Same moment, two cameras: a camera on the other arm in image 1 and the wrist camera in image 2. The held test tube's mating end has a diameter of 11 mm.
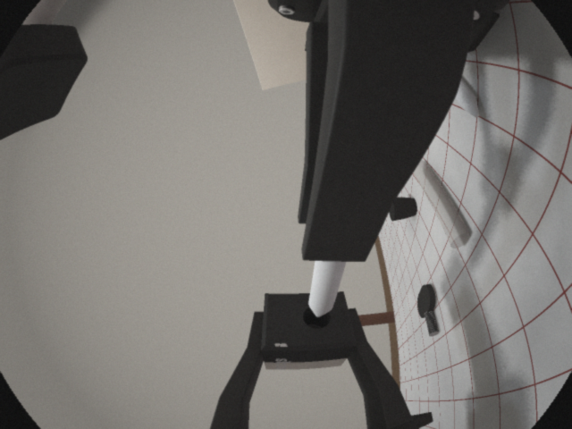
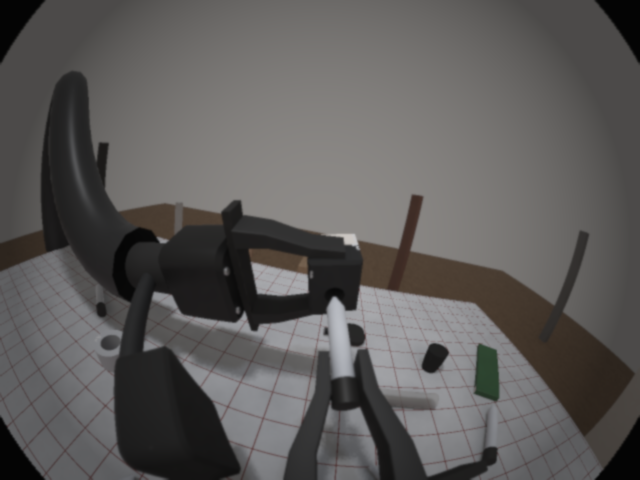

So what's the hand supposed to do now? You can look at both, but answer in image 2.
It's lined up and straight, so push it straight in.

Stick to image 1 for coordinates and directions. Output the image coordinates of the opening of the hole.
[316, 316]

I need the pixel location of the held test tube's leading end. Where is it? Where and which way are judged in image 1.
[318, 314]

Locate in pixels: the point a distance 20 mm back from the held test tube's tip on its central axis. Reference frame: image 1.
[324, 289]

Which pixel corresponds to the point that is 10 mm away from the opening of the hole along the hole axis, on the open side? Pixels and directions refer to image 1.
[319, 305]

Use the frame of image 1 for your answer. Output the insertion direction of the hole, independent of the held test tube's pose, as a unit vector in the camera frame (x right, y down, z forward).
[-0.01, 0.86, 0.51]

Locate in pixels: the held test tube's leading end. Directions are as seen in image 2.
[334, 298]

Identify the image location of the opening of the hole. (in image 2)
[334, 295]

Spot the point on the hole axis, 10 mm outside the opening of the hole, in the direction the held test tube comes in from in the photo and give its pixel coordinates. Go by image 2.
[335, 306]

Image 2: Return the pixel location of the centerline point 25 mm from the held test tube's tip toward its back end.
[337, 328]

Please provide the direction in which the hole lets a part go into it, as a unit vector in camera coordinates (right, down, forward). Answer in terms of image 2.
[-0.02, -0.48, 0.87]

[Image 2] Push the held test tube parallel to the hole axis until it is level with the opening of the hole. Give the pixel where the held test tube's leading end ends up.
[334, 295]

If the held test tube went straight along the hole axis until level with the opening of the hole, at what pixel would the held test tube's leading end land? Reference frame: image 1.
[317, 317]

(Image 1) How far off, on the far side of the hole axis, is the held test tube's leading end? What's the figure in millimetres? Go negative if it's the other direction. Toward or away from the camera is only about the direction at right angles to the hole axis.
0
